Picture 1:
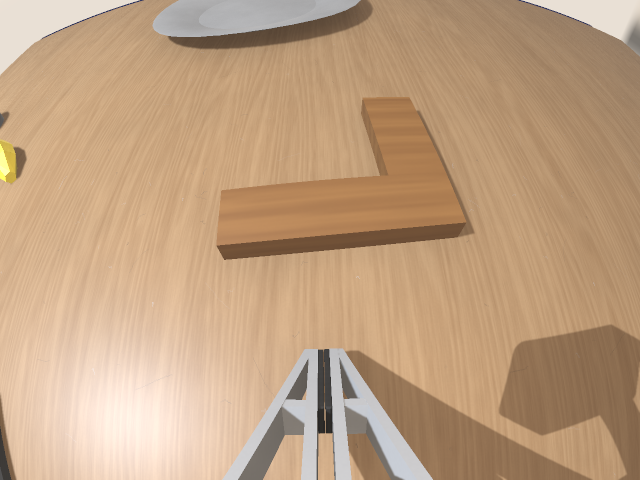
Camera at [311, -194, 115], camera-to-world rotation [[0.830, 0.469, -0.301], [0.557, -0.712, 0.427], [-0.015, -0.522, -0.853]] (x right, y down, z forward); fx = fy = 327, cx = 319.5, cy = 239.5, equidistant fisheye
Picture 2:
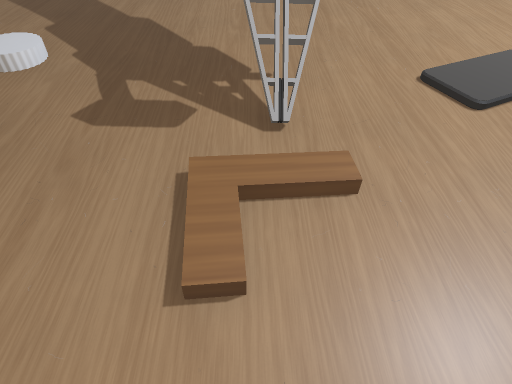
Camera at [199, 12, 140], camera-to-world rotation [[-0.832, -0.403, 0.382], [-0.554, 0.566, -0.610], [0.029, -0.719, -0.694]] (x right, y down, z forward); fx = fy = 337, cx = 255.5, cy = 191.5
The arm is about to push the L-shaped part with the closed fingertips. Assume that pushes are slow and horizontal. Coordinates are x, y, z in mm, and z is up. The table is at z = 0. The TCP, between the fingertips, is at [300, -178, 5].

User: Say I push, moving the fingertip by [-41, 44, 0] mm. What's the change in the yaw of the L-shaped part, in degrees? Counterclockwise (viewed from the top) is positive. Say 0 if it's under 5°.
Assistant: -13

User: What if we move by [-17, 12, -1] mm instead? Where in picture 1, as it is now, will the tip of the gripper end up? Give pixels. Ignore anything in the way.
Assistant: [301, 307]

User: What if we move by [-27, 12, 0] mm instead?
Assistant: [280, 292]
